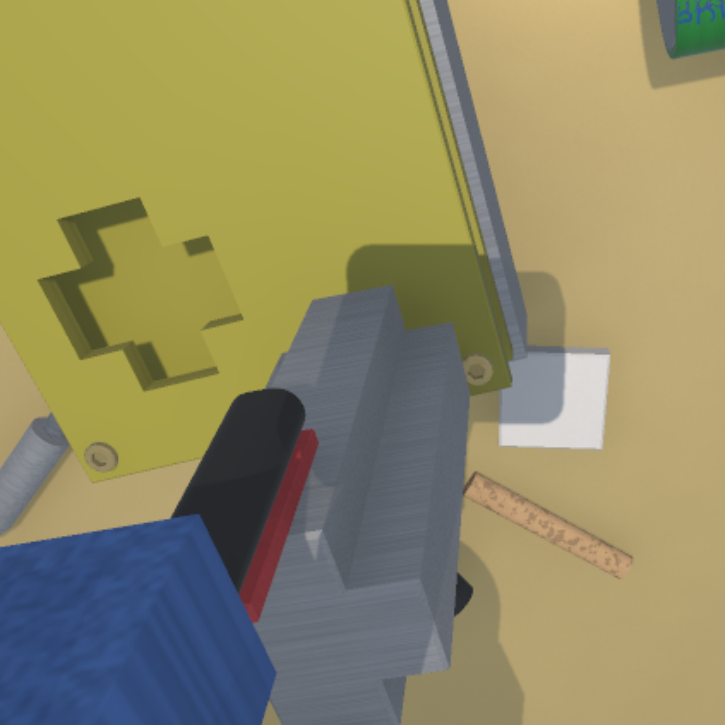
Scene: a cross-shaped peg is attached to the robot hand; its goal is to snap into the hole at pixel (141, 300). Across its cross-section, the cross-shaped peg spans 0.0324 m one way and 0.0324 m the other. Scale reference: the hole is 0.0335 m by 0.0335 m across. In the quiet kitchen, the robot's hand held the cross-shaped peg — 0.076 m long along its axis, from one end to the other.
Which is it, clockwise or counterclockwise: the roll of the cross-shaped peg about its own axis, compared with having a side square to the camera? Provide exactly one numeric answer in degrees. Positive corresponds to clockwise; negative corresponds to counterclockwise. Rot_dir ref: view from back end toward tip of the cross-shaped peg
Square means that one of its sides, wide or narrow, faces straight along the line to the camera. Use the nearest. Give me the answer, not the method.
-29.3
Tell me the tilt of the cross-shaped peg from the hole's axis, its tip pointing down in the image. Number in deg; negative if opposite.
-4.4
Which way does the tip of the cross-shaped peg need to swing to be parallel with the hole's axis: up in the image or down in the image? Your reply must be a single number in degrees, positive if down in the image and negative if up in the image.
4.4
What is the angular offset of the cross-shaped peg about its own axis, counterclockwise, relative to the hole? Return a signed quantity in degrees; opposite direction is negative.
-3.4
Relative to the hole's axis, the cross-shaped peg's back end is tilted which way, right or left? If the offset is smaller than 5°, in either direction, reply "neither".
neither
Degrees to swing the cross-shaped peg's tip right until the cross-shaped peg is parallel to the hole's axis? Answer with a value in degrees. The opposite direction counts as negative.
1.2
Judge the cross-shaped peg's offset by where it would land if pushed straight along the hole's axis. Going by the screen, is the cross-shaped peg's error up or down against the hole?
The error is down on the screen.
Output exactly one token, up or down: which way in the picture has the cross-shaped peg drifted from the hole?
down
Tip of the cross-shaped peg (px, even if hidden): (378, 372)
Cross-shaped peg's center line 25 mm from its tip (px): (360, 438)
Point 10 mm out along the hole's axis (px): (120, 317)
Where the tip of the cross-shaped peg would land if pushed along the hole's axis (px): (380, 366)
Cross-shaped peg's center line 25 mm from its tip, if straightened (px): (356, 428)
